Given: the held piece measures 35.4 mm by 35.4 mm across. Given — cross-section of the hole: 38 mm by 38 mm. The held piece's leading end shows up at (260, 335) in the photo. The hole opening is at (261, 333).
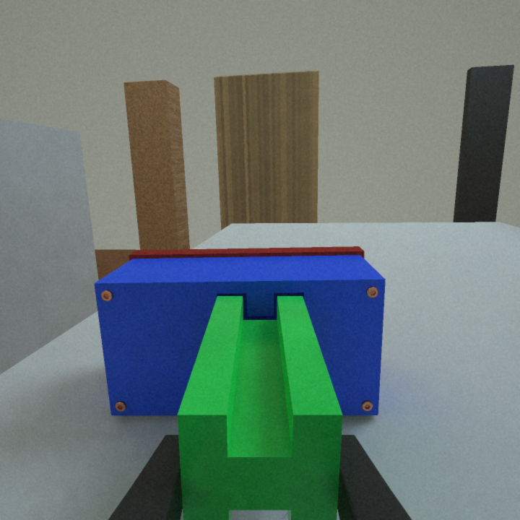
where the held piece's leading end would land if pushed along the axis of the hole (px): (260, 329)
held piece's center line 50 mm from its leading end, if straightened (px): (254, 407)
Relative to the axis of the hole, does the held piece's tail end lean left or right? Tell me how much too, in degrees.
right, 2°
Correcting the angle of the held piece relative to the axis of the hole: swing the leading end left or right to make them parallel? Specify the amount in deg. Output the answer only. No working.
right, 2°
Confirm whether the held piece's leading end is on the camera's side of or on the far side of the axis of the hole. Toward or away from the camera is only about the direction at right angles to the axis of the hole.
camera's side
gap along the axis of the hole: 7 mm
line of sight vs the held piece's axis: 25°
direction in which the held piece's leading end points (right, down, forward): [0.00, -0.23, 0.97]
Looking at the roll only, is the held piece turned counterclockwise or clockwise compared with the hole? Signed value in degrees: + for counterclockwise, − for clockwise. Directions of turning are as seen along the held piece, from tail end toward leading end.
-1
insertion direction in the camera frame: [0.03, -0.23, 0.97]
